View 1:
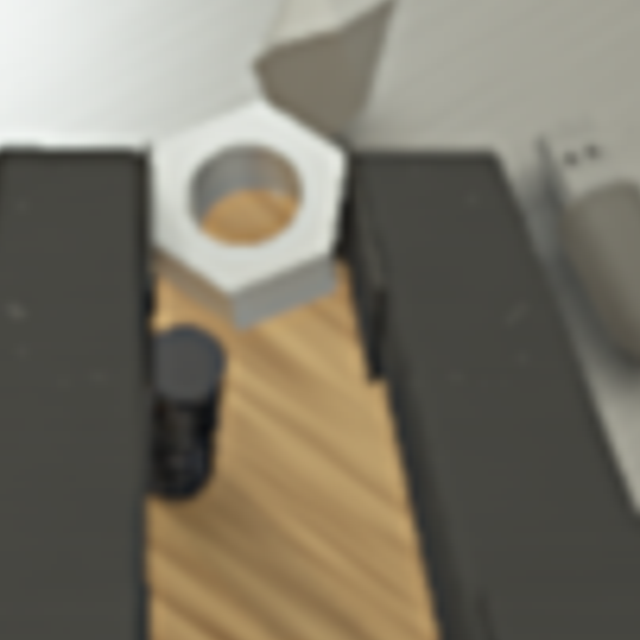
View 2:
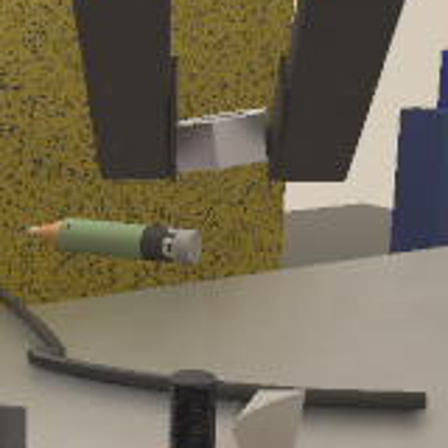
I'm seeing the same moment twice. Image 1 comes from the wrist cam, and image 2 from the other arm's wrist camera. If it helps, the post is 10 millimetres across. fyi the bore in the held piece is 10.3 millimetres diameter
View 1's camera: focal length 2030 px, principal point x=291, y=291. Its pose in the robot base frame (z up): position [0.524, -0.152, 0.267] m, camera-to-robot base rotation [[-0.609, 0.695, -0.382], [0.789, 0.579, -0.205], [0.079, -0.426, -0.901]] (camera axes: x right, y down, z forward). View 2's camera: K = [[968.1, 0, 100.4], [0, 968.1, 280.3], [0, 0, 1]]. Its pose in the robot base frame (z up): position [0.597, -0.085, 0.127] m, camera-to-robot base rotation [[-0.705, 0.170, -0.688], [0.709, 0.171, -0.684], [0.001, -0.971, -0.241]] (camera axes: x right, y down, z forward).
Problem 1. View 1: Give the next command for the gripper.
Tilt the held piece's tail end 9.7 degrees to the right, pivoting on its lower end. Shift the held piece 5.7 mm to the left and 6.6 mm further from the camera. Then guide it straight on.
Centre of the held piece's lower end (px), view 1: x=255, y=239
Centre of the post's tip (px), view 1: x=184, y=361
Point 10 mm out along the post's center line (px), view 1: x=187, y=324
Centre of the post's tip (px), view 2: x=193, y=376
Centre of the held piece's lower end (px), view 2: x=226, y=162
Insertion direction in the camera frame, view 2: [0.00, 0.97, 0.24]
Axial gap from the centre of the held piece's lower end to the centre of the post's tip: 44.4 mm
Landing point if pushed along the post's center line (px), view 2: x=218, y=389
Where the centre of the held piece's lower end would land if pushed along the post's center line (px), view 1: x=229, y=421
